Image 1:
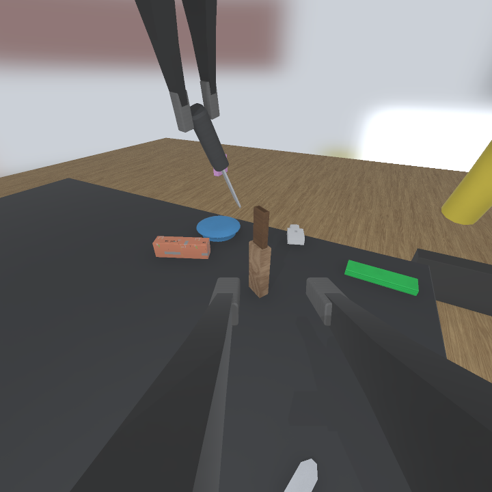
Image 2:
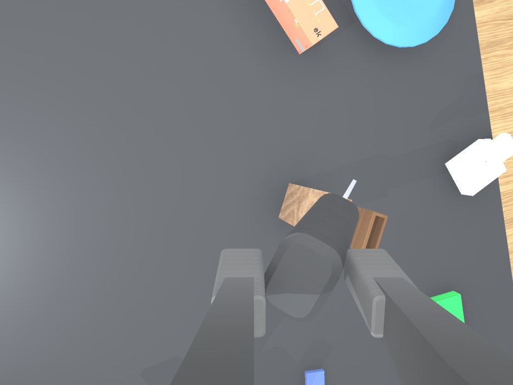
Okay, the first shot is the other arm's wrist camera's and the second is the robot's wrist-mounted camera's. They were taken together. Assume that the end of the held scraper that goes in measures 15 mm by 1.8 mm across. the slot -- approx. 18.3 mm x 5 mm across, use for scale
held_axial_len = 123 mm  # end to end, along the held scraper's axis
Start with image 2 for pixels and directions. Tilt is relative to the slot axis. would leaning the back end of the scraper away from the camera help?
yes
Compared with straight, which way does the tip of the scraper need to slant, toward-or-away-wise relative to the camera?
Toward the camera
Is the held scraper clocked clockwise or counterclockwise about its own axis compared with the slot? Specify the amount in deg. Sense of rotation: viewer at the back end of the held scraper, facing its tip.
8° clockwise
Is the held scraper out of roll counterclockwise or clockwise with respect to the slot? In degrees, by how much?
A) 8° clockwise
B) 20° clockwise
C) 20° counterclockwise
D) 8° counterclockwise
A
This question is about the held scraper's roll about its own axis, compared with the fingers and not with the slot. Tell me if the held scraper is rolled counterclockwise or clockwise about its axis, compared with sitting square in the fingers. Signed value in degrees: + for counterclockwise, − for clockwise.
-26
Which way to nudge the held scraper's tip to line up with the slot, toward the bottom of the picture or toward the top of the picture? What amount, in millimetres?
16.4 mm down
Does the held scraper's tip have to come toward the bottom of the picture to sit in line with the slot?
Yes
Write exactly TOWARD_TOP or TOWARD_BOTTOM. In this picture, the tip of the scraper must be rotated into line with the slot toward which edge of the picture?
TOWARD_BOTTOM
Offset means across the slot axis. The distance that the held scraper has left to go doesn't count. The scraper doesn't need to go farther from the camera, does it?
Yes, it does.
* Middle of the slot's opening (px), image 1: x=261, y=209
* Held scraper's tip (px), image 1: x=239, y=206
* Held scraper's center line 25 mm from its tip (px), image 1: x=233, y=193
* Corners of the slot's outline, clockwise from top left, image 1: x=255, y=206, x=258, y=205, x=267, y=211, x=264, y=212
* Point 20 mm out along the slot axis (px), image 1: x=262, y=193
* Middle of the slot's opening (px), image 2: x=374, y=234
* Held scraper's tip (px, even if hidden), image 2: x=348, y=191
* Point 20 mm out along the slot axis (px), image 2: x=396, y=242
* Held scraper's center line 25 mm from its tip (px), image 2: x=343, y=200
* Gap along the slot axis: 1.9 mm
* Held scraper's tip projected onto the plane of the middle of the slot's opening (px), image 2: x=347, y=191
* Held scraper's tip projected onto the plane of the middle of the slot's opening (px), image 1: x=239, y=208
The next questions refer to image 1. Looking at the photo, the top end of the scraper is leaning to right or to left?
left
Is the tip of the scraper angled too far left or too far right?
Too far right
